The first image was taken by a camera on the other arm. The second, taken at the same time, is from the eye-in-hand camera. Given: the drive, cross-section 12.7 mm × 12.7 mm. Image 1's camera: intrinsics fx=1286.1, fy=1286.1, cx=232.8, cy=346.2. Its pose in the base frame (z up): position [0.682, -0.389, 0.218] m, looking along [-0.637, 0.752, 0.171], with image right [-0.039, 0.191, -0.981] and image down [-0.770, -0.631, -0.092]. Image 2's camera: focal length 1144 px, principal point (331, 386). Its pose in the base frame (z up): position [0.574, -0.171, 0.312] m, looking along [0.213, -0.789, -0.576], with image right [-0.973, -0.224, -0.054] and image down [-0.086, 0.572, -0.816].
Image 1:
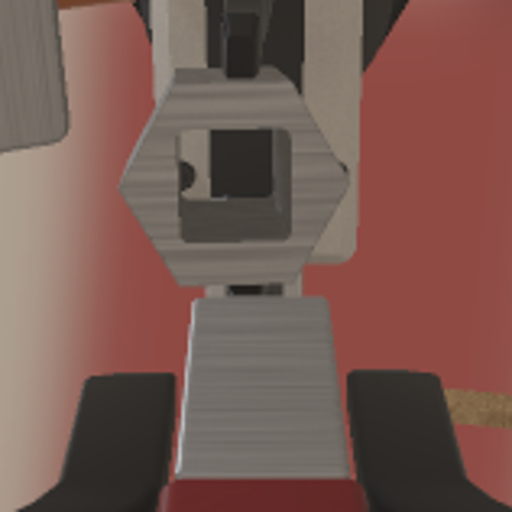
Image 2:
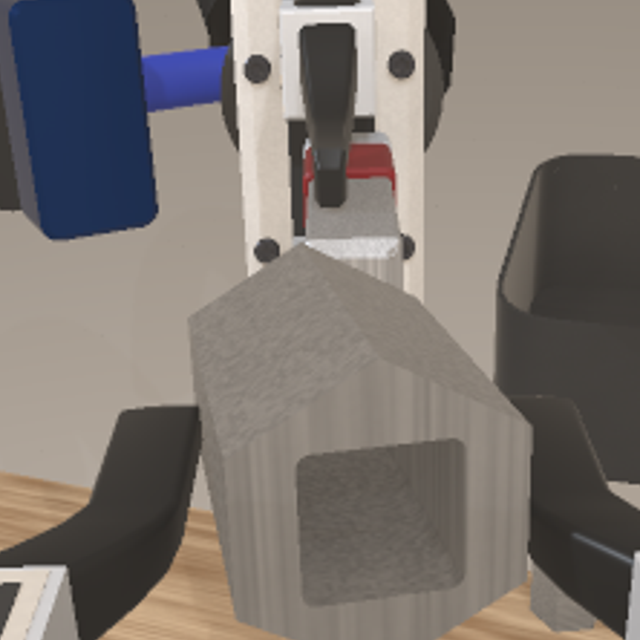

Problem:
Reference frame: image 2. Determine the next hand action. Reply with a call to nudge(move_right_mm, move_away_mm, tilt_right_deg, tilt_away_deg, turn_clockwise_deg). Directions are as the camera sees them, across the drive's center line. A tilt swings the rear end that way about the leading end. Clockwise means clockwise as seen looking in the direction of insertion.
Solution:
nudge(5.7, 2.7, -11, 3, 0)
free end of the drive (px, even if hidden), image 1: (261, 348)
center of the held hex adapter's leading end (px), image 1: (234, 186)
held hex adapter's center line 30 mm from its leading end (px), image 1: (227, 156)
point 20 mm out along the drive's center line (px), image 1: (260, 267)
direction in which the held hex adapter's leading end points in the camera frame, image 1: [0.03, 0.26, -0.96]
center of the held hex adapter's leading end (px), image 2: (305, 368)
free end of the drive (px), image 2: (354, 290)
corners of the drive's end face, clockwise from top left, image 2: (312, 252), (395, 250), (395, 326), (315, 329)
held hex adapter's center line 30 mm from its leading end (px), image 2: (370, 498)
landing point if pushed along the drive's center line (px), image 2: (310, 270)
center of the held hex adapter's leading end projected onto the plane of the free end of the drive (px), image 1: (230, 295)
